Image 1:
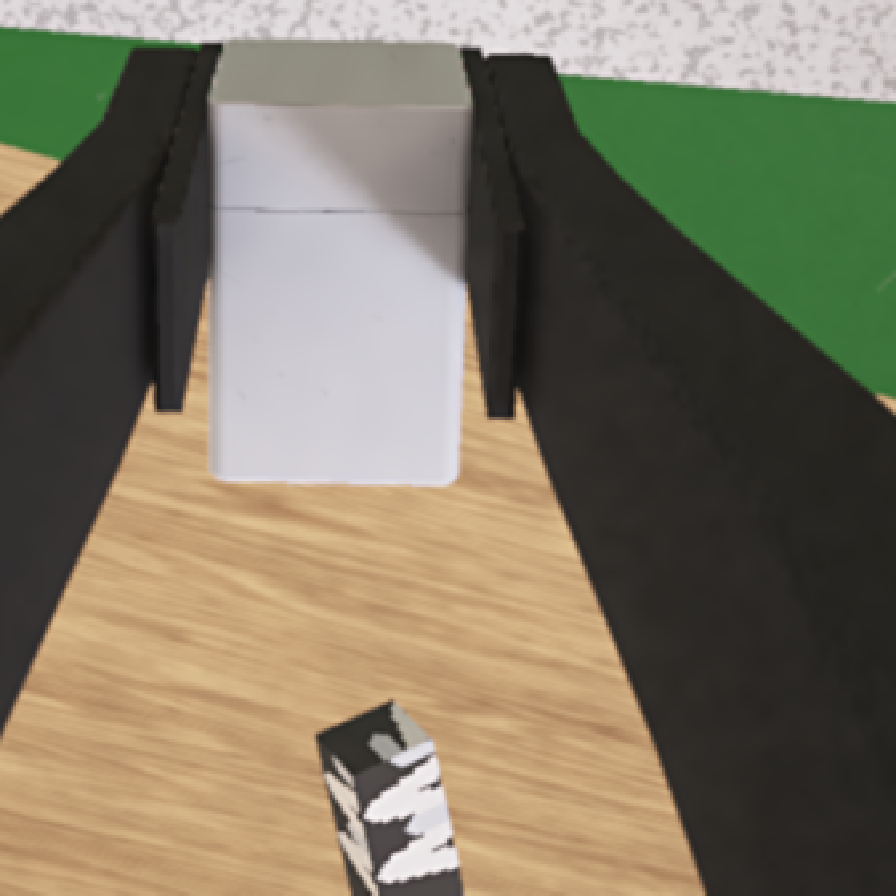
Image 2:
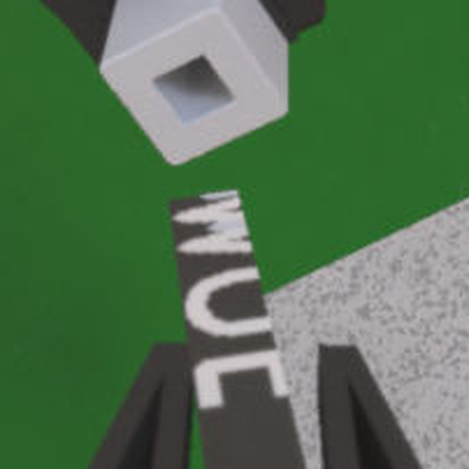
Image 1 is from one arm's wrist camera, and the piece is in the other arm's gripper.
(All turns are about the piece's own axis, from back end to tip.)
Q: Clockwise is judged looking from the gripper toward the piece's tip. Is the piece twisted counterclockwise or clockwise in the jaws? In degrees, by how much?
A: counterclockwise, 6°
